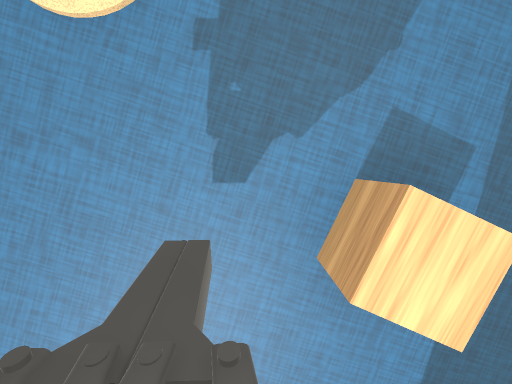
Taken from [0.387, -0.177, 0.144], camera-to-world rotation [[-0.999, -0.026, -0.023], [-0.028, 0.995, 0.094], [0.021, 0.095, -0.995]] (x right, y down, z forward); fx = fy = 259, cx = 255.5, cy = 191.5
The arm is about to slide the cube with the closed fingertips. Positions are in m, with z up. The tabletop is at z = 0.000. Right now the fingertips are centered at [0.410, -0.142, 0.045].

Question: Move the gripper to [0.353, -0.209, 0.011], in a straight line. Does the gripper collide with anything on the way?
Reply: No.

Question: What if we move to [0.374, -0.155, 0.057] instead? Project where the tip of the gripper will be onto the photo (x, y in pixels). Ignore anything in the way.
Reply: [285, 231]

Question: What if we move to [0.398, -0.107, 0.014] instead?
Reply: [226, 300]

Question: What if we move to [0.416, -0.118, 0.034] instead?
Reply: [181, 298]
